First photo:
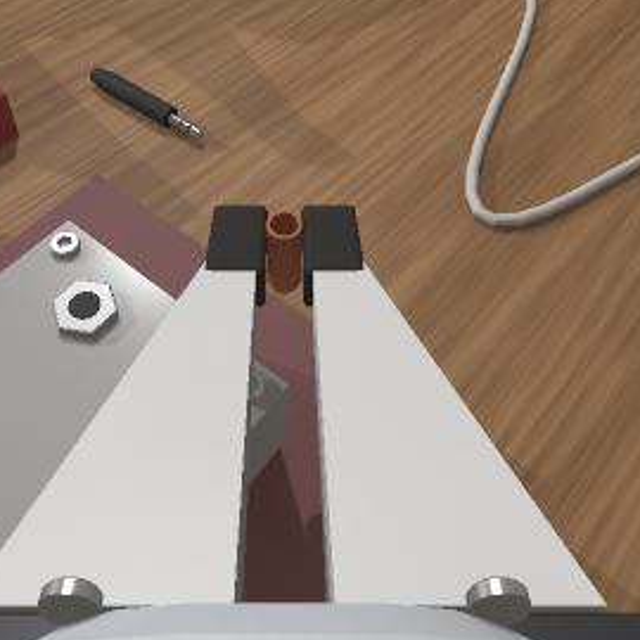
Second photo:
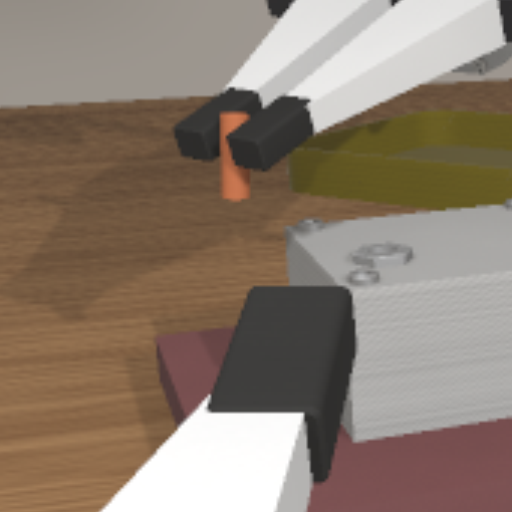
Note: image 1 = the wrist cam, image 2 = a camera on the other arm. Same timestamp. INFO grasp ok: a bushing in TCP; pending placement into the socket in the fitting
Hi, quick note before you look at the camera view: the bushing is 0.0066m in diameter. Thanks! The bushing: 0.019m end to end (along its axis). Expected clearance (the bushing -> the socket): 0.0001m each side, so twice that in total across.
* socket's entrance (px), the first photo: (84, 305)
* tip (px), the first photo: (284, 279)
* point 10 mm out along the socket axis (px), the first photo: (75, 278)
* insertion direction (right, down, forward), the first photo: [-0.05, 0.62, 0.78]
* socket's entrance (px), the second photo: (382, 249)
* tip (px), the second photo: (235, 196)
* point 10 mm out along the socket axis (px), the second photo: (380, 206)
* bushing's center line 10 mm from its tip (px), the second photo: (235, 154)
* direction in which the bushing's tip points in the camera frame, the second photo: [-0.05, 0.96, 0.27]
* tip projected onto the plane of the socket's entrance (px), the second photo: (238, 232)
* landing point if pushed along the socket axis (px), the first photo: (282, 301)
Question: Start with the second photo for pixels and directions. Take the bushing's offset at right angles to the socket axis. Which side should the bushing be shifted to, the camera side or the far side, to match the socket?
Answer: The camera side, 25.5 mm.
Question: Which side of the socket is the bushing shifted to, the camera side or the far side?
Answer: The far side, 25.5 mm.
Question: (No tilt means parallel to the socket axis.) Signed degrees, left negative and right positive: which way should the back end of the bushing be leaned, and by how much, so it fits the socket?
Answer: -4°
